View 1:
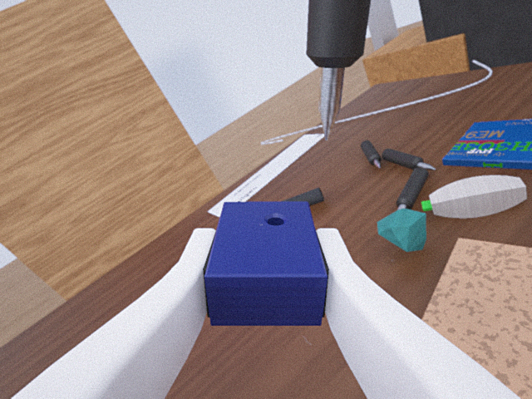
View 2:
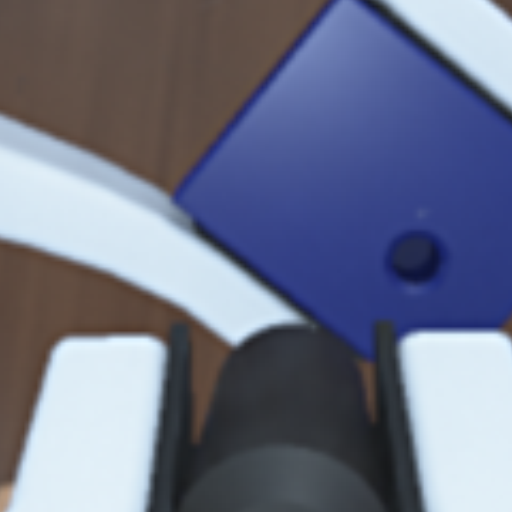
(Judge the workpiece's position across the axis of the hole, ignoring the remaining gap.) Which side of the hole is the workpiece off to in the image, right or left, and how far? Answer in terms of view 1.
Right, 11.2 mm
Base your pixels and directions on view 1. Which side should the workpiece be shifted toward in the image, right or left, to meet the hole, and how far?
Left, 11.2 mm
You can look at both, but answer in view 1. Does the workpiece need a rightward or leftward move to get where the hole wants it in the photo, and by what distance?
Leftward, 11.2 mm
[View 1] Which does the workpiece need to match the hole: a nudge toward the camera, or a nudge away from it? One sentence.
It needs a nudge away from the camera.
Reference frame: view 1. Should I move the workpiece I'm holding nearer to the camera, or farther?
I should move it farther.
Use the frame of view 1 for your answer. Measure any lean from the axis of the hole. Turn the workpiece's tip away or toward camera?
toward
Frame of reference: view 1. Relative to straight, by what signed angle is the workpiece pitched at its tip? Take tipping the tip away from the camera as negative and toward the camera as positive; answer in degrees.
-3°
